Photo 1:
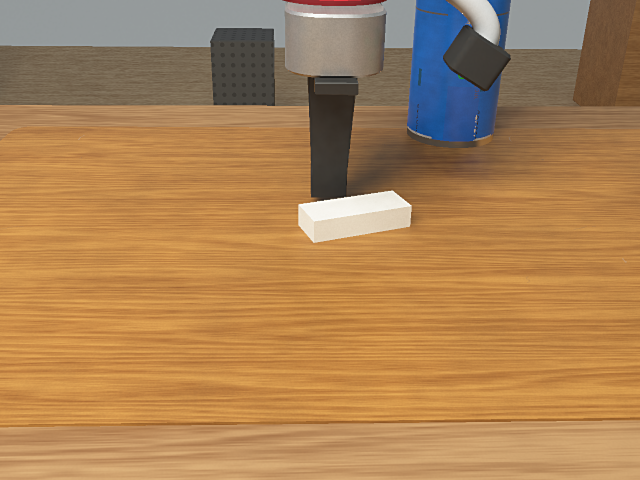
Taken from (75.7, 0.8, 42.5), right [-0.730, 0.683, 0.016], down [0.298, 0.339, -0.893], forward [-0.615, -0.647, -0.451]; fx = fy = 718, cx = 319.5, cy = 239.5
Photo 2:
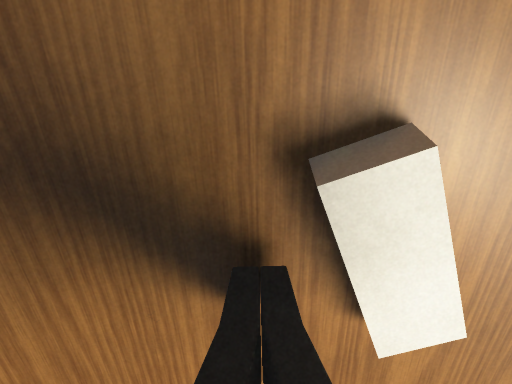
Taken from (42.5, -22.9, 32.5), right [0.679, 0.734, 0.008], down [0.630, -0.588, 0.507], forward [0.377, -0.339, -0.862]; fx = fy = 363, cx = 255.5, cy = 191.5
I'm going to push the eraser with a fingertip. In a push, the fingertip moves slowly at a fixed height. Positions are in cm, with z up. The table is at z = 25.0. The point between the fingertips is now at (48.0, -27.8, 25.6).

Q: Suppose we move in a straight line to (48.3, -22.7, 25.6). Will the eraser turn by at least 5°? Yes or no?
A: Yes
